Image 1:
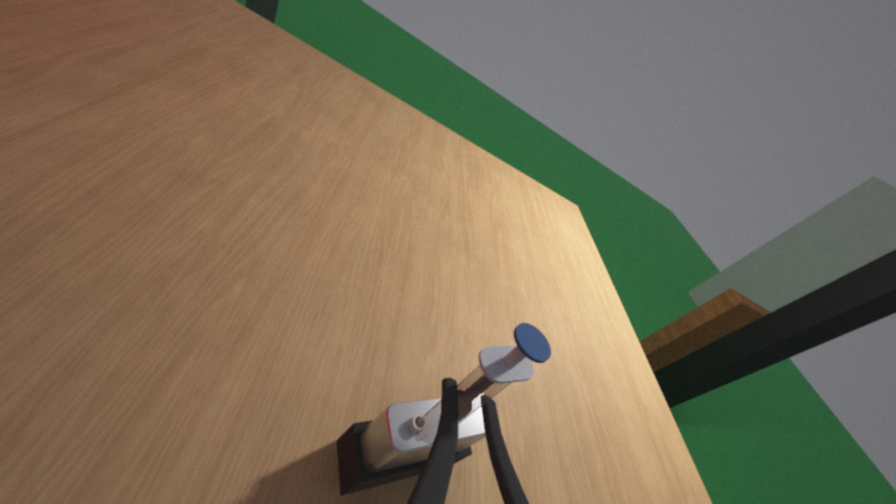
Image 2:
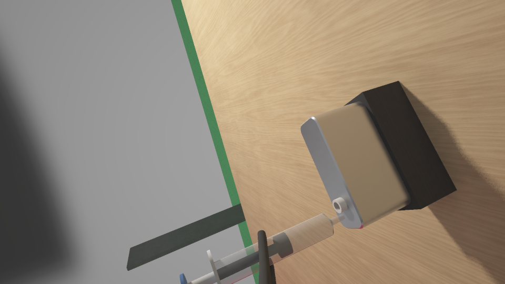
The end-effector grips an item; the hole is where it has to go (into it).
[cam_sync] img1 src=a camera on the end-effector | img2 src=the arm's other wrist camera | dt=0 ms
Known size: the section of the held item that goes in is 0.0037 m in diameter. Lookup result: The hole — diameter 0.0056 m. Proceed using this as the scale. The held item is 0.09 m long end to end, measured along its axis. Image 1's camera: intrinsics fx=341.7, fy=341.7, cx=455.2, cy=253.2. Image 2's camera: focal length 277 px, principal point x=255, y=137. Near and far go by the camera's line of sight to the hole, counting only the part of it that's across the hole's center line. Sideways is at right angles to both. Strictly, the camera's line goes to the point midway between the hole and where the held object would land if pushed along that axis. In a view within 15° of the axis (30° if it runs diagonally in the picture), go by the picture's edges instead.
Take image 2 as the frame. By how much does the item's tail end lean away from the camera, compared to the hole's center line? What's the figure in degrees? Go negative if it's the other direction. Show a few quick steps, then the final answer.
If it were straight, the item would be seen about 61° from end-on
It's seen about 64° from end-on
Its tail end leans 64 - 61 = 3° away from the camera, so its tip points towards the camera
=> 3
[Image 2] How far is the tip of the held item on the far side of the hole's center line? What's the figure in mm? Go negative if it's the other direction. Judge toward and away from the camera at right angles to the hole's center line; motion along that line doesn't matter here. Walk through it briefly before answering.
Image 2: tip at x=343, y=216, hole at x=336, y=206
Image 1: tip at x=417, y=438, hole at x=419, y=422
Let g be the gap along the axis, d the offset away from image 2's camera, and s the offset downward in image 2
s ≈ 6.4 mm
In image 2 it looks -0.5 mm out along the axis: 0.88 g + 0.48 d - 0.01 s = -0.5
In image 1 it looks 5.5 mm across the axis (down is positive): -0.97 d - 0.22 s = 5.5
Solving: g = 3.4 mm, d = -7.1 mm
=> -7.1
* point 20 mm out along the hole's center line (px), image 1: x=439, y=407
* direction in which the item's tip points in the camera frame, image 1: [-0.51, 0.67, 0.55]
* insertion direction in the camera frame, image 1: [-0.52, 0.63, 0.58]
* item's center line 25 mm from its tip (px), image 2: x=304, y=234
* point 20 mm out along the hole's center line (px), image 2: x=308, y=219
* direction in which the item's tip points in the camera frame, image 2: [0.91, -0.31, 0.27]
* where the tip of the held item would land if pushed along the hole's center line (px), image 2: x=347, y=214
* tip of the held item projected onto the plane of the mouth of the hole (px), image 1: x=414, y=440
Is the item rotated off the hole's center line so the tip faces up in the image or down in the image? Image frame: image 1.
down
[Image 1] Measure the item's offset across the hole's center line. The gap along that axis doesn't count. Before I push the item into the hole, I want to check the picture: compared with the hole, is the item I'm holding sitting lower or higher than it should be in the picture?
lower
